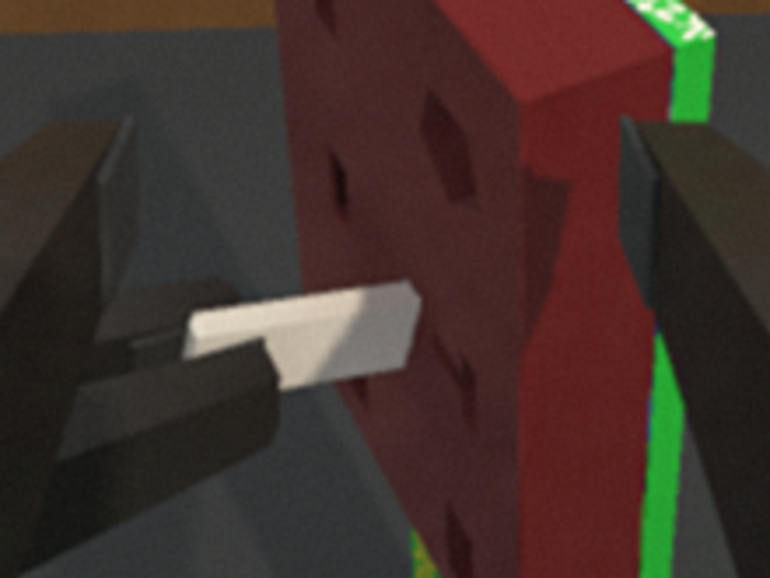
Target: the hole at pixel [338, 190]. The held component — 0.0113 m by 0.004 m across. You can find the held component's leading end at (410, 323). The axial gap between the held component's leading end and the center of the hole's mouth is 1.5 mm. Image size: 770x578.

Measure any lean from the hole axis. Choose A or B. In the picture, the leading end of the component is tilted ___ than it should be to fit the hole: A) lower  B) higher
A

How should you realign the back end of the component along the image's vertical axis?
Tilt it down

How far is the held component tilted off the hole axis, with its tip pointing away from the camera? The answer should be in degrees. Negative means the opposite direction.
+11

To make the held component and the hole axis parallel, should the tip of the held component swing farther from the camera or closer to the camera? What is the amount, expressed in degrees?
11° closer

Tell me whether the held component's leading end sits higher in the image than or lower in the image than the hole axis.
lower

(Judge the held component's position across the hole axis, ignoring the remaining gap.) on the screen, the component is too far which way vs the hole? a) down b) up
a

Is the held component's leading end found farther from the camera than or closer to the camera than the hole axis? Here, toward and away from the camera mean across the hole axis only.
closer

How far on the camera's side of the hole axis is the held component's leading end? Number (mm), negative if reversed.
+18

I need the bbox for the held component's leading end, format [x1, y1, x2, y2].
[399, 289, 422, 357]

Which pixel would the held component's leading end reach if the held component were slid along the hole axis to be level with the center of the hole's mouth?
(420, 319)

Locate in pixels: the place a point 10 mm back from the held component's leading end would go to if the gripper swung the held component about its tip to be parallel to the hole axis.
(342, 350)
